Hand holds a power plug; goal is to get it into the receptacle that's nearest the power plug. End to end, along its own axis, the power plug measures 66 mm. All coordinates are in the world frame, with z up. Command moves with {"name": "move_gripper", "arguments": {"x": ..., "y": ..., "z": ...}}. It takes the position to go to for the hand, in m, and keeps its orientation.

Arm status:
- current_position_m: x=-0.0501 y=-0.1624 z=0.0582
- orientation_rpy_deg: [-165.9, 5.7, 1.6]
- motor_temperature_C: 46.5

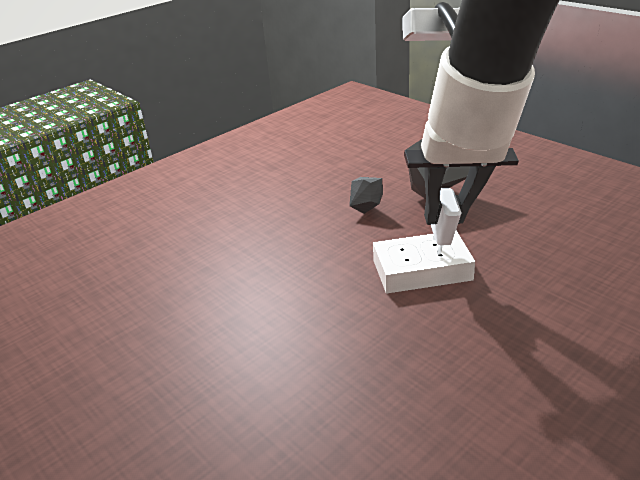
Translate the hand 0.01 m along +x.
{"name": "move_gripper", "arguments": {"x": -0.0401, "y": -0.1624, "z": 0.0582}}
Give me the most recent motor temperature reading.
46.5 C
